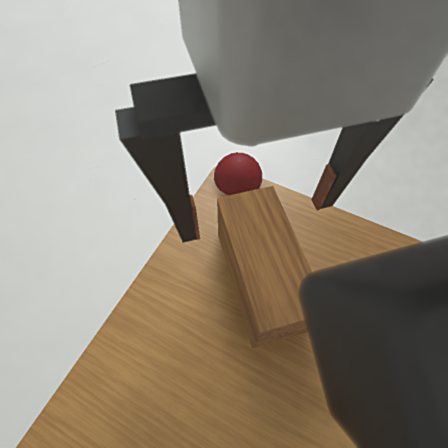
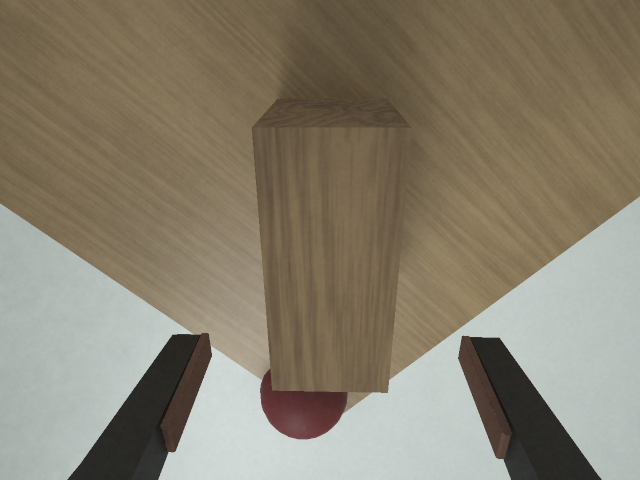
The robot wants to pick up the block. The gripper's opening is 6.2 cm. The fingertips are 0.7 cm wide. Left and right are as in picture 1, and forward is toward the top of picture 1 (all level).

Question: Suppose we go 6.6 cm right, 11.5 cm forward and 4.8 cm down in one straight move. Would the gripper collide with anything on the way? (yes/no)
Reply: yes
